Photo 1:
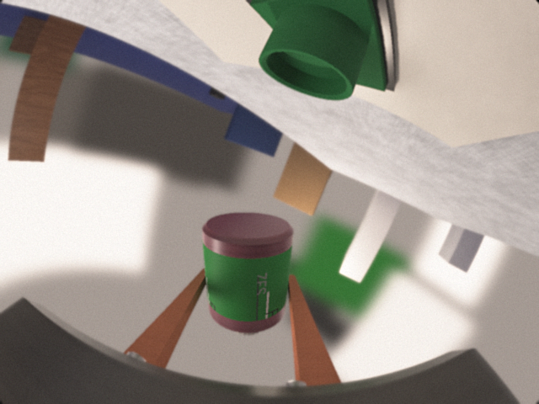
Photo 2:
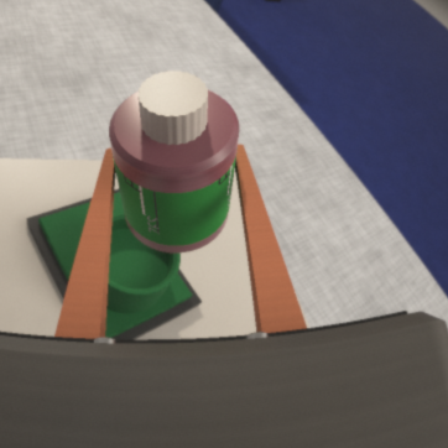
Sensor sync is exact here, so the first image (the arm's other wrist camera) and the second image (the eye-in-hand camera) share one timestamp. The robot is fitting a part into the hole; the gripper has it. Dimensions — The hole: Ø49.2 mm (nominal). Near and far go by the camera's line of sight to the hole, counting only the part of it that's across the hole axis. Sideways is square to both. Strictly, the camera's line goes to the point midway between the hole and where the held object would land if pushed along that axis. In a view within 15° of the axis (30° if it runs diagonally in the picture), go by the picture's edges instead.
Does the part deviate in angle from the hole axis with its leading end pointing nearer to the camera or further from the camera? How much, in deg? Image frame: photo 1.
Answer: Further, 1°
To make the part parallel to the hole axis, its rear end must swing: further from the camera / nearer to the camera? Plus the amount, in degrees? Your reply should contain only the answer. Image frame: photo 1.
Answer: Further, 1°
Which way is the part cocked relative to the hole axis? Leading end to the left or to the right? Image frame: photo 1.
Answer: Left
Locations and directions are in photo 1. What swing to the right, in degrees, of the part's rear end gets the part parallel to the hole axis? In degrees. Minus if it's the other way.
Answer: -18
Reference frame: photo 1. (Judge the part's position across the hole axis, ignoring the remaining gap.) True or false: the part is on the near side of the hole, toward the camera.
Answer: True
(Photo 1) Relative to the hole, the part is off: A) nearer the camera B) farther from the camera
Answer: A
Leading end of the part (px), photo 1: [248, 222]
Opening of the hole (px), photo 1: [304, 77]
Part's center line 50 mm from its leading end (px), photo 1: [247, 306]
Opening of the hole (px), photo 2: [135, 250]
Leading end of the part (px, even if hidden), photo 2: [176, 209]
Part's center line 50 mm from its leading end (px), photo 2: [173, 124]
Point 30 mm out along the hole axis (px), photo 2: [146, 225]
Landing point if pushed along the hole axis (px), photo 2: [134, 287]
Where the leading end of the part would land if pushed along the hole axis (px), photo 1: [311, 59]
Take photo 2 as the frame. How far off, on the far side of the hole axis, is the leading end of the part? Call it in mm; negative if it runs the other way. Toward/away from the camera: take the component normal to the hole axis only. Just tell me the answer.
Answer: -22.5
